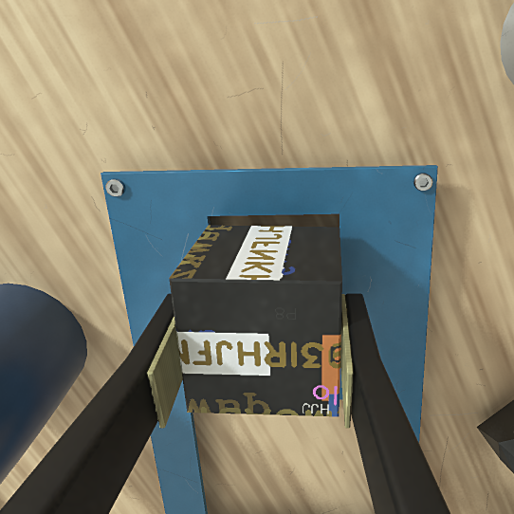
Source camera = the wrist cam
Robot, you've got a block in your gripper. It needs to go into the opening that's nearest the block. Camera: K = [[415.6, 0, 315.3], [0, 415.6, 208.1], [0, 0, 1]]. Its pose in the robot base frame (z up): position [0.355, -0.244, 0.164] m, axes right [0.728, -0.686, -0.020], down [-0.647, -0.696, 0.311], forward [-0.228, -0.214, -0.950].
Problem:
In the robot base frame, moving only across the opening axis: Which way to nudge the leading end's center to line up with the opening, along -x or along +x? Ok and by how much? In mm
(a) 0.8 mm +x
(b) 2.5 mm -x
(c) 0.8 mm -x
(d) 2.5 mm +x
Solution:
a

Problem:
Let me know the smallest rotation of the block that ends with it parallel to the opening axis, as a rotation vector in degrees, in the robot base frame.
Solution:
[-1, 2, 0]

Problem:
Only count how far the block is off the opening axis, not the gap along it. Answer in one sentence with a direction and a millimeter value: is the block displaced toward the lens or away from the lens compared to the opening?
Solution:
It is displaced 1.3 mm away from the lens.

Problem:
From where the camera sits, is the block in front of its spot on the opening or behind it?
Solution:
behind

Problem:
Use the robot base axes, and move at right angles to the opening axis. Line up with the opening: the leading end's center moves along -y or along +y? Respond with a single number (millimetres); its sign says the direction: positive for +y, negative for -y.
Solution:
1.1

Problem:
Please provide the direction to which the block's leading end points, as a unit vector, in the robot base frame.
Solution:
[0.03, 0.01, -1.00]

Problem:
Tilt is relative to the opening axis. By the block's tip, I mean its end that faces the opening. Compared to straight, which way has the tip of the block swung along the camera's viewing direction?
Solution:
Toward the camera

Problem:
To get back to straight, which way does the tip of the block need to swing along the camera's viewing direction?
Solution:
Away from the camera

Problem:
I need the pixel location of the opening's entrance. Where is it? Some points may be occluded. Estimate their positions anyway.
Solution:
(276, 274)

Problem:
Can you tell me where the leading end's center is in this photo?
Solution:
(275, 283)

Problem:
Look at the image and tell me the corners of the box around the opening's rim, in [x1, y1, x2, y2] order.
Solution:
[207, 213, 340, 329]

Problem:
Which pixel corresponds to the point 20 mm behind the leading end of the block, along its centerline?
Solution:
(268, 312)

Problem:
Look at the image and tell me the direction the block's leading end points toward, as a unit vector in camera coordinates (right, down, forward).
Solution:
[0.04, -0.34, 0.94]

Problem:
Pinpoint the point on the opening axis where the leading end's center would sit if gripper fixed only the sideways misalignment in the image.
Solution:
(275, 280)

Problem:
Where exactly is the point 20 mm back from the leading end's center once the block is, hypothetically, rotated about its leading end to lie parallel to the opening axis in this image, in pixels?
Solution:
(269, 310)

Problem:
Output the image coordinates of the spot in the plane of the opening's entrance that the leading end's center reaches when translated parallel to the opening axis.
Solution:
(277, 277)

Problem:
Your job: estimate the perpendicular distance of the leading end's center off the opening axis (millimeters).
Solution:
1.3
